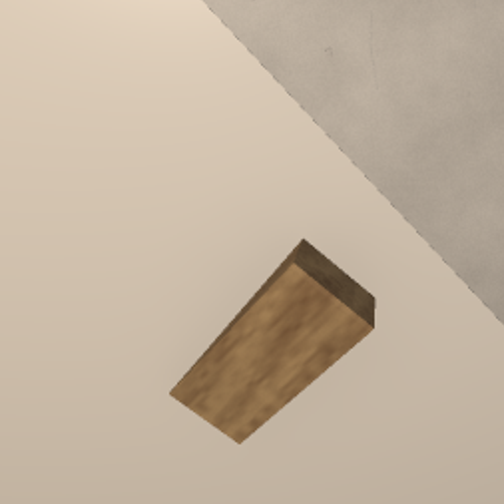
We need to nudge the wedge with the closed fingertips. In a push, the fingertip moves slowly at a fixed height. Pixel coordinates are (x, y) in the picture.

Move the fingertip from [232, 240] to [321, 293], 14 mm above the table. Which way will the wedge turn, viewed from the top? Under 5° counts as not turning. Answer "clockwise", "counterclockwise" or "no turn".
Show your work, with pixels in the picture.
In the picture, it goes mostly right.
The center of mass is at [285, 335].
The push's line passes above the center of mass.
Pushing right, above the center of mass, turns it clockwise.
Answer: clockwise
